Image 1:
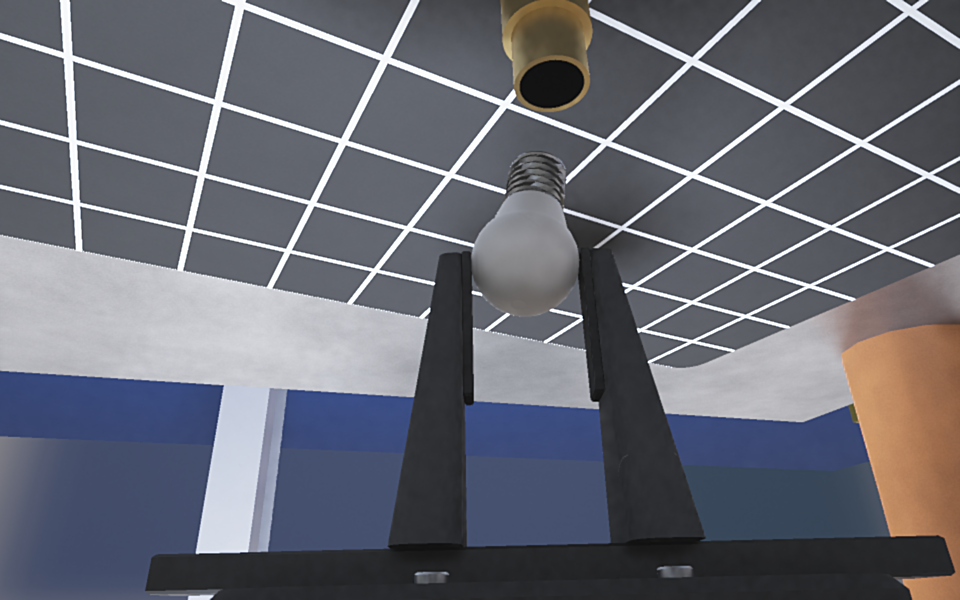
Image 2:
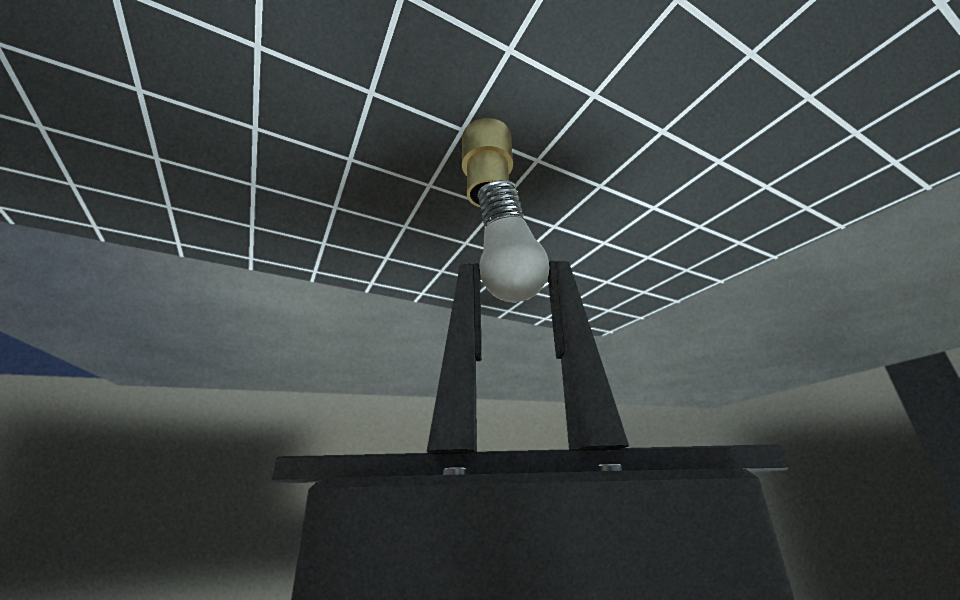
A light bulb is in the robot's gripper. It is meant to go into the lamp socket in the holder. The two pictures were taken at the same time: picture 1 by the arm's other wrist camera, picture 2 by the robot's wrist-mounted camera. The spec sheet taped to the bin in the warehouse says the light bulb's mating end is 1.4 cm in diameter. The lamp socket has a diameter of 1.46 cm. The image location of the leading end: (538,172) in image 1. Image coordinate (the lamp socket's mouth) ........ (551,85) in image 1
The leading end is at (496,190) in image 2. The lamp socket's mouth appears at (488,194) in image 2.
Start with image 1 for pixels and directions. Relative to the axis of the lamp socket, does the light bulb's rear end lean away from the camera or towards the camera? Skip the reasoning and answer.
towards
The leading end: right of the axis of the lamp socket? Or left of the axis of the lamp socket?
left
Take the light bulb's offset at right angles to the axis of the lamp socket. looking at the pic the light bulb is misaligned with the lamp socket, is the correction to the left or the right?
to the right
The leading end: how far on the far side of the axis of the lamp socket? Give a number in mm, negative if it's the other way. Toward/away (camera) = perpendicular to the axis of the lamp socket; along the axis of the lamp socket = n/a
15.4
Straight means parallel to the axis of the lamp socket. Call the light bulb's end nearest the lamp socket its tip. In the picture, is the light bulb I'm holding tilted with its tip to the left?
No
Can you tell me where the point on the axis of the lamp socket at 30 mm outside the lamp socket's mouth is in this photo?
(562,195)
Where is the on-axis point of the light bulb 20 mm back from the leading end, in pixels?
(529,233)
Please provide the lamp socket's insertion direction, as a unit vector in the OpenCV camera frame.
[-0.02, -0.90, 0.44]
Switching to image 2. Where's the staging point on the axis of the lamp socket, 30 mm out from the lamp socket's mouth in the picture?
(490,259)
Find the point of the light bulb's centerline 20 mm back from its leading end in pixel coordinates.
(508,243)
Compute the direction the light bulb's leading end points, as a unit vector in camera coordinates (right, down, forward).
[-0.19, -0.95, 0.26]
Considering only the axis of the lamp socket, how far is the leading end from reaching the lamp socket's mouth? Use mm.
11.7 mm
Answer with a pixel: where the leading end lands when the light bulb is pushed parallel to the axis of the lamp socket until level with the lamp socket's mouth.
(495,164)
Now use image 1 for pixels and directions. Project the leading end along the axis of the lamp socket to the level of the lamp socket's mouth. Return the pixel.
(535,133)
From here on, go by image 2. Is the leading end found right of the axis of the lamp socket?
yes
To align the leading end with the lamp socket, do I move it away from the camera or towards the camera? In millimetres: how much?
15.9 mm away
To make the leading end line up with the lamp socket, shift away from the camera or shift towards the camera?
away
